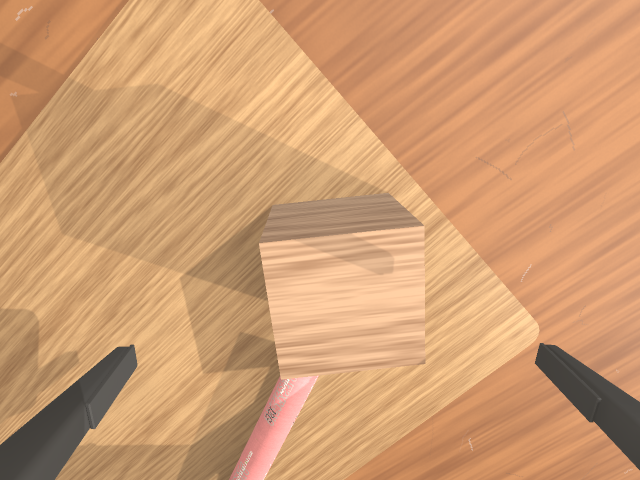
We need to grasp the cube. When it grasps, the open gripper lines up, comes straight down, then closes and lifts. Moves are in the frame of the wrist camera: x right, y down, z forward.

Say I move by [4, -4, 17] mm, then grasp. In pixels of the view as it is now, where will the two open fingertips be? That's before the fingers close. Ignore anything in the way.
[180, 324] and [518, 323]

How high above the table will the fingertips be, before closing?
52 mm

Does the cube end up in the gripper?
No

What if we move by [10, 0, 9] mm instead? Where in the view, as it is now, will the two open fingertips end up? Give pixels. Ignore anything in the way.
[188, 345] and [553, 343]

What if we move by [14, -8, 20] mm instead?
[215, 309] and [544, 309]

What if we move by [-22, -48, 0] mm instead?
[50, 163] and [455, 170]
